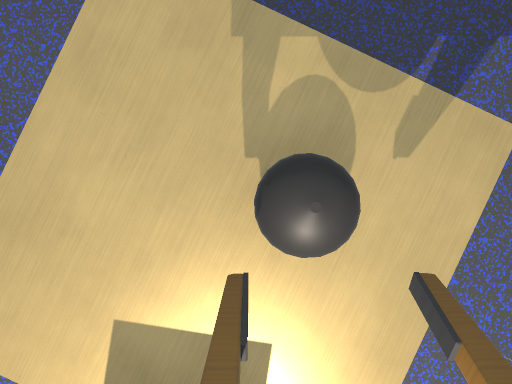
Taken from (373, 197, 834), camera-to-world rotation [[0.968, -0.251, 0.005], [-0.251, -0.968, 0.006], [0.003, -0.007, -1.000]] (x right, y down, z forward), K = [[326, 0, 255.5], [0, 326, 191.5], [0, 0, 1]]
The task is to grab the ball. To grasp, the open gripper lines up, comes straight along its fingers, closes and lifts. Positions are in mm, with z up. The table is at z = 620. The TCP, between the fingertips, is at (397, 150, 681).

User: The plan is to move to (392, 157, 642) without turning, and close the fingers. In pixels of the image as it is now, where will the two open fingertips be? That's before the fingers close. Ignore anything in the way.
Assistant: (239, 252) and (368, 252)

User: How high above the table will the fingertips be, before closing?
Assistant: 22 mm

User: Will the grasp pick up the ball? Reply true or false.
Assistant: false

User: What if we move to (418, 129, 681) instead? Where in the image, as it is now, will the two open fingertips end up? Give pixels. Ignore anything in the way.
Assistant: (303, 311) and (465, 311)

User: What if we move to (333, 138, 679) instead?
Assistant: (124, 337) and (284, 337)
